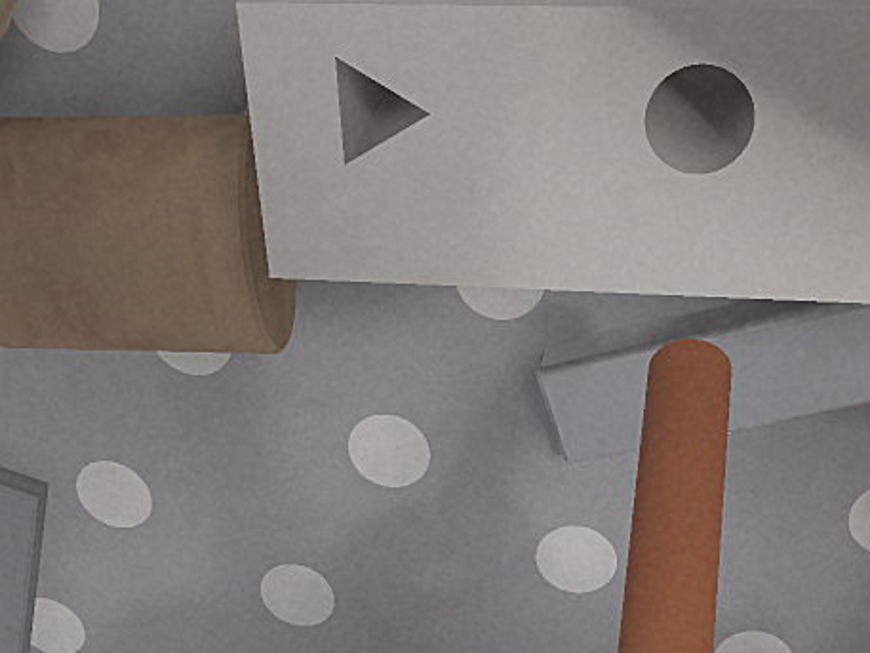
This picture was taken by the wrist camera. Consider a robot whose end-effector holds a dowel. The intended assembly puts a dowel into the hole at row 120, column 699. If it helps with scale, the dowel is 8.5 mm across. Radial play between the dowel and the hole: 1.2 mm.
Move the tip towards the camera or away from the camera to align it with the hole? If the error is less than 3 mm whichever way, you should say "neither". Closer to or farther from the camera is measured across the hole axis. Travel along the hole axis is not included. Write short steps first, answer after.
Tip at [690, 365], hole at [699, 120]
Gap along the axis ≈ 12.0 mm
Pushed straight in, it lands at [697, 312]
Its miss has a component of 190.9 px away from the camera
Scale that way ≈ 9.32 px/mm
Offset = 190.9 / 9.32 = 20.5 mm
Answer: Towards

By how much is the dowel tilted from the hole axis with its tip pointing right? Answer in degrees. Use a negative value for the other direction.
-2

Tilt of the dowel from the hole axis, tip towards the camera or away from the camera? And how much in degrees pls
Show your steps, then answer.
If it were straight, the dowel would be seen about 28° from end-on
It's seen about 43° from end-on
Its back end leans 43 - 28 = 15° away from the camera, so its tip points towards the camera
Answer: Towards, 15°
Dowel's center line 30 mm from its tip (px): [670, 591]
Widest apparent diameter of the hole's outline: 113 px
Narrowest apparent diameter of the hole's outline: 107 px
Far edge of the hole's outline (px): [691, 174]
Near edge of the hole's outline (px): [707, 64]
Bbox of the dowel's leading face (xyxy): [656, 339, 725, 391]
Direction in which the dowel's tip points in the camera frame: [0.15, -0.83, 0.54]
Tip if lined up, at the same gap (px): [691, 167]
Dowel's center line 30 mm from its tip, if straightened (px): [668, 529]
